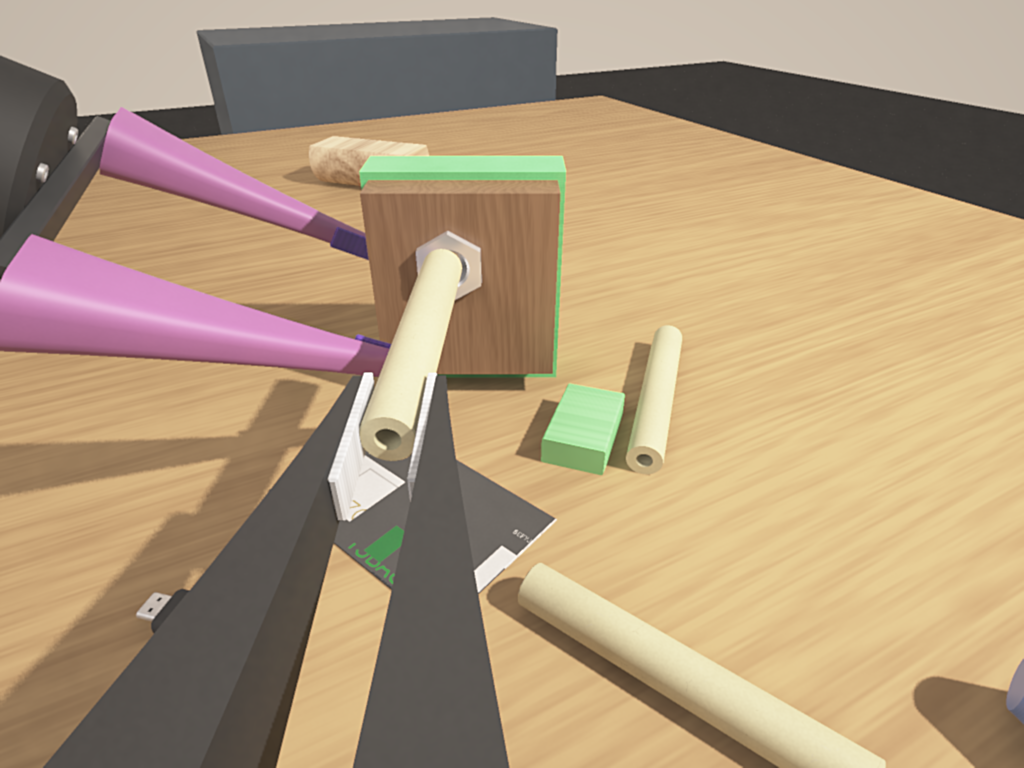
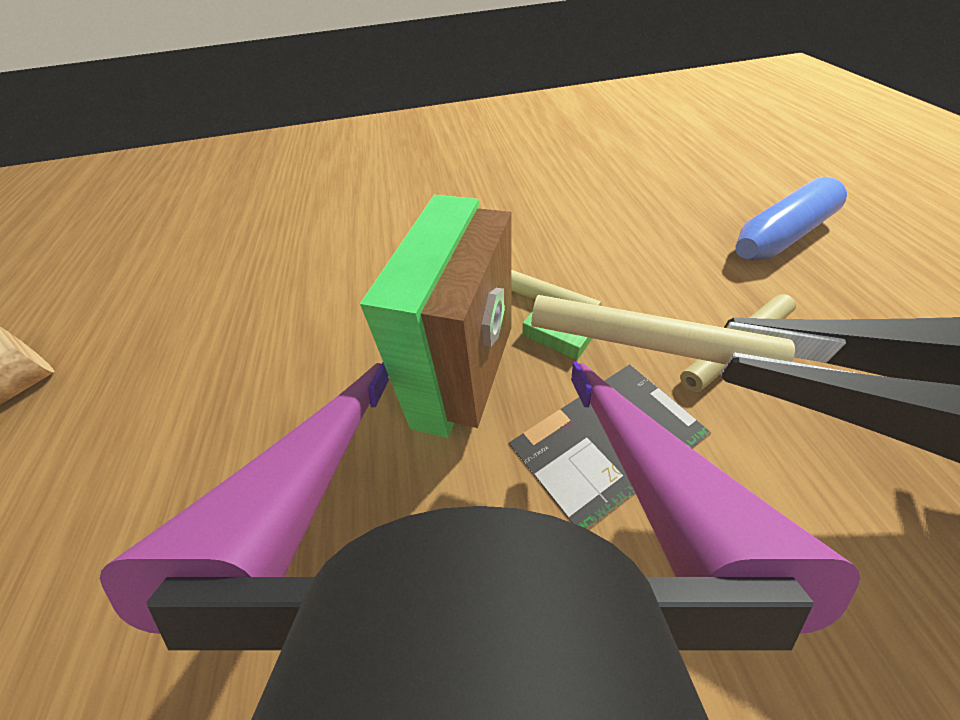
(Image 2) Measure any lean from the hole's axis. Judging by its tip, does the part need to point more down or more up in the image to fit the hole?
down

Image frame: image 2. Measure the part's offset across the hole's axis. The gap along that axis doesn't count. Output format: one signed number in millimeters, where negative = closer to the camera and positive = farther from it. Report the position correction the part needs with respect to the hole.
6

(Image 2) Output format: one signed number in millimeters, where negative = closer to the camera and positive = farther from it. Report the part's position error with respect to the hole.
-6

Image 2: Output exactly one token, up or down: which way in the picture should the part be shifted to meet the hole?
down

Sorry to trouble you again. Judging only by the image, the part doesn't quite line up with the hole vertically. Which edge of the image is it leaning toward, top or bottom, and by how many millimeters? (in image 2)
Top, 5 mm

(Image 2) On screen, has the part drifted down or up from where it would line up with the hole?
Up

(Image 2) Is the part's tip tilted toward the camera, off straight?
No.

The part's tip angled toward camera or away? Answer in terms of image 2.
away
